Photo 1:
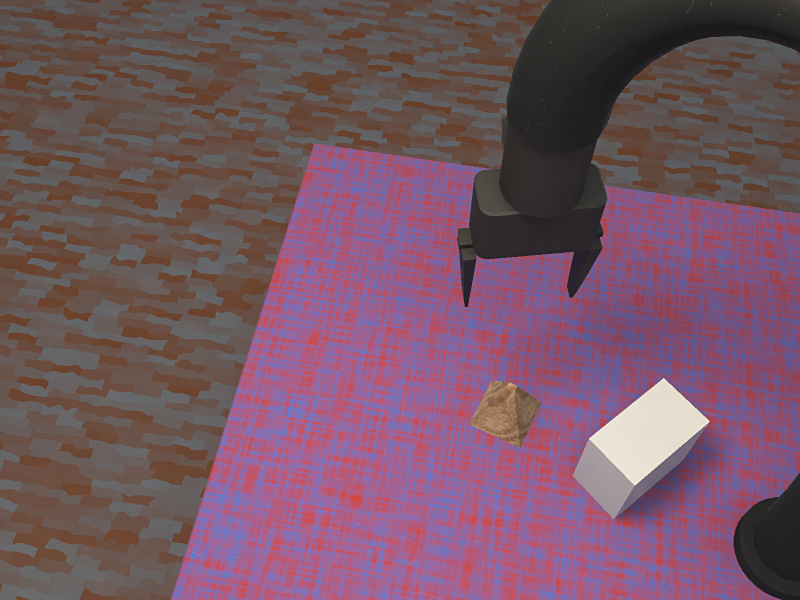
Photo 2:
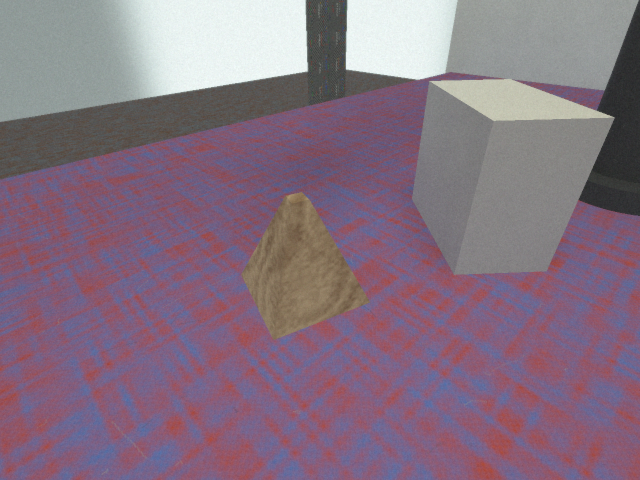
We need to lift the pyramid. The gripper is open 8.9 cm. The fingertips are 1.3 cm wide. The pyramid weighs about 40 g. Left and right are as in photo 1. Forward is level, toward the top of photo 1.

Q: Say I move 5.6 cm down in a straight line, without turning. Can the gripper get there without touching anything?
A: Yes.
